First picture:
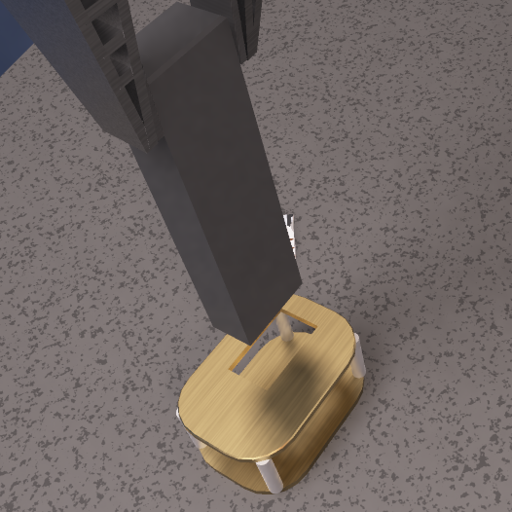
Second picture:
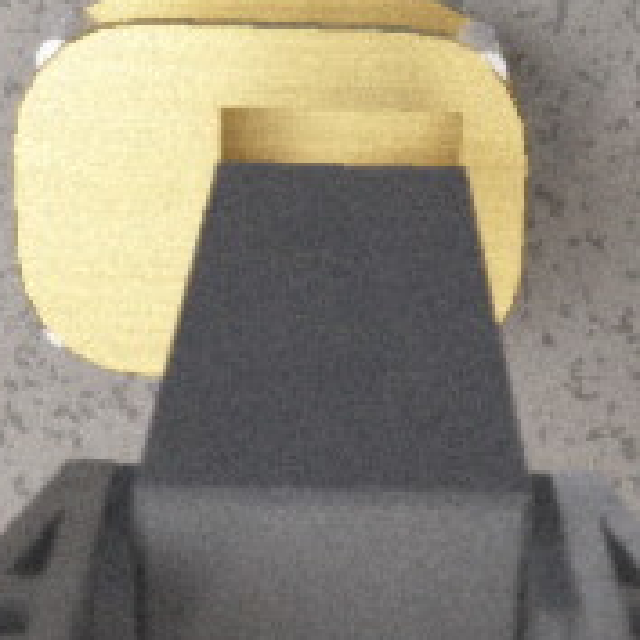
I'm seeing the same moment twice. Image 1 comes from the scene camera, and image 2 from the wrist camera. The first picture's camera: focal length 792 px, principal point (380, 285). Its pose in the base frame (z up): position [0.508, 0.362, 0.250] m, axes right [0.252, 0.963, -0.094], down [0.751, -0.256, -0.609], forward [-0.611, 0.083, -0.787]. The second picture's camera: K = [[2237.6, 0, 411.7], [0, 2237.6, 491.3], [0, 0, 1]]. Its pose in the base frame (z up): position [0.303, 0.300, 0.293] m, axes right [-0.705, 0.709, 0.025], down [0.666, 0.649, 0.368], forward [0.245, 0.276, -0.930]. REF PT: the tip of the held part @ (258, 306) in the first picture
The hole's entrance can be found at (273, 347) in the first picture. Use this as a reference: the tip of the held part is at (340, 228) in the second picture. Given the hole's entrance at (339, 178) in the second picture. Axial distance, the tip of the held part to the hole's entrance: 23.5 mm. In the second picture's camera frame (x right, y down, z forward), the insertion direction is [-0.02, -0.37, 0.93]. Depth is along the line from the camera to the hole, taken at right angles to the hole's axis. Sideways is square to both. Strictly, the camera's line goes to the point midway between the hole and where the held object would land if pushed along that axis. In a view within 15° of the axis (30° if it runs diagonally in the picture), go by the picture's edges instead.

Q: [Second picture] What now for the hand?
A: It's lined up and straight, so slide it straight in.
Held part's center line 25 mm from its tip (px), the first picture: (240, 256)
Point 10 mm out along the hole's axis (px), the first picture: (267, 330)
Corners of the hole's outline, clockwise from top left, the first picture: (279, 307), (318, 326), (267, 390), (227, 369)
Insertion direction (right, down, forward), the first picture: [0.09, 0.61, 0.79]
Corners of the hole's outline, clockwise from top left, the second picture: (218, 106), (463, 112), (457, 249), (218, 243)
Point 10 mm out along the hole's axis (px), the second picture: (339, 199)
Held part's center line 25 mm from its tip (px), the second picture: (338, 292)
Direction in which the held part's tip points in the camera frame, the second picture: [-0.02, -0.37, 0.93]
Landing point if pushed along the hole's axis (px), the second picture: (341, 178)
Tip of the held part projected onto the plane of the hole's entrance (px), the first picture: (273, 346)
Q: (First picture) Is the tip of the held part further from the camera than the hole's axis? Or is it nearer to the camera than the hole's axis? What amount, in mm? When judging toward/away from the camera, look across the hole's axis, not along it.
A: Further, 0.2 mm
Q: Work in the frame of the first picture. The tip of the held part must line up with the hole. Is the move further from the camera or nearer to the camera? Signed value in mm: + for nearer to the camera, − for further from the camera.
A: 0.2
